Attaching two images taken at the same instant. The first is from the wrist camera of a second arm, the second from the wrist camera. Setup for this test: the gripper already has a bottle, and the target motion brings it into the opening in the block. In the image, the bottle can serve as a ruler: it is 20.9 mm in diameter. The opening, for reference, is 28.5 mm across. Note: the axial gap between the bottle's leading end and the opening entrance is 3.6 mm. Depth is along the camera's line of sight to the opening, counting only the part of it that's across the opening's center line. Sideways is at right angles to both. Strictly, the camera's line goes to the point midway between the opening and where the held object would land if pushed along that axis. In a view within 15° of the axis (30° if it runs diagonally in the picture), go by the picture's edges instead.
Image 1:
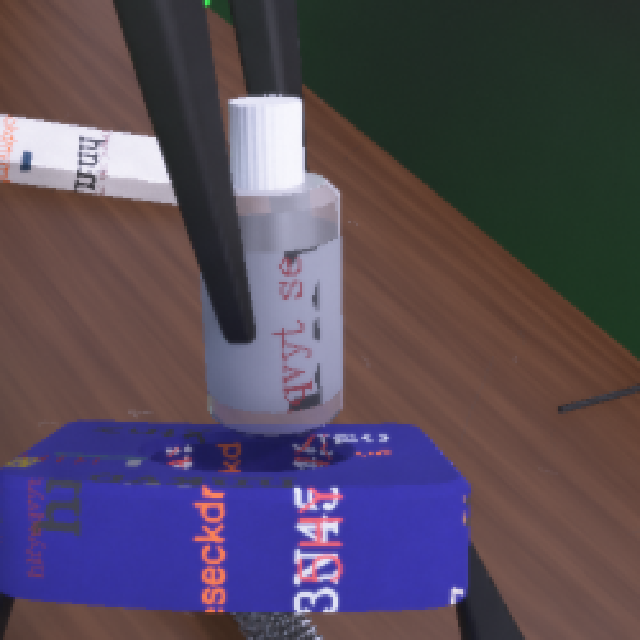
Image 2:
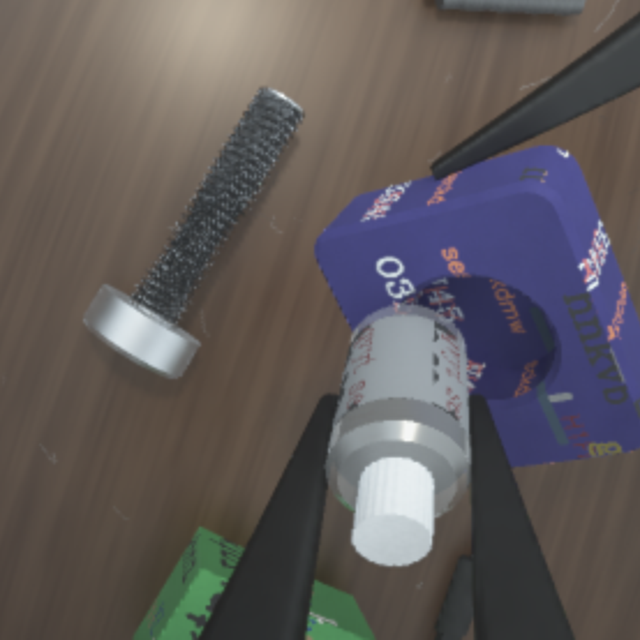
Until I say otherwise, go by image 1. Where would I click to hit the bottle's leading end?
[276, 414]
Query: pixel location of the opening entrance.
[247, 449]
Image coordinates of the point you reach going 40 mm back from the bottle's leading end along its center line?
[267, 167]
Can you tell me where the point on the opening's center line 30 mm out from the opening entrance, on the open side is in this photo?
[247, 247]
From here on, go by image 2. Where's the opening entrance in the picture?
[475, 345]
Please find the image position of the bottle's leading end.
[407, 348]
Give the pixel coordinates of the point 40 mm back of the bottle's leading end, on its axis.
[396, 493]
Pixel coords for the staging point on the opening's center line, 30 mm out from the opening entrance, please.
[420, 455]
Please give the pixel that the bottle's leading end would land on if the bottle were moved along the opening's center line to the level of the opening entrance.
[414, 337]
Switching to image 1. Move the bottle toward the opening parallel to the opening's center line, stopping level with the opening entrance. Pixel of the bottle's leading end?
[276, 436]
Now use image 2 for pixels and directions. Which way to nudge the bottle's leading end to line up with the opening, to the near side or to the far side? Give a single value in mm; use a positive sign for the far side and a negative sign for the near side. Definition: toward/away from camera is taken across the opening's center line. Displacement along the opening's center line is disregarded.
-4.9
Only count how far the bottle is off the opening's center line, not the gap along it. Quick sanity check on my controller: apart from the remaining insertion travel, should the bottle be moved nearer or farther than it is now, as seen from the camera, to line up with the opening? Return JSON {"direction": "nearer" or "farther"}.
{"direction": "nearer"}
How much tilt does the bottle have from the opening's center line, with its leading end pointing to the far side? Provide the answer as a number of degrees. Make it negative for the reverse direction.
12
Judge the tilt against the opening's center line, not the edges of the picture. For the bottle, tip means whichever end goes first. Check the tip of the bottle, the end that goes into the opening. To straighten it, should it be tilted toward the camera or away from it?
Toward the camera
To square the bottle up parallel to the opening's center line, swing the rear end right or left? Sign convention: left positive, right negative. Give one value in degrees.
14
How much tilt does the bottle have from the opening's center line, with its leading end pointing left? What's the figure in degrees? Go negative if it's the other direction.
14
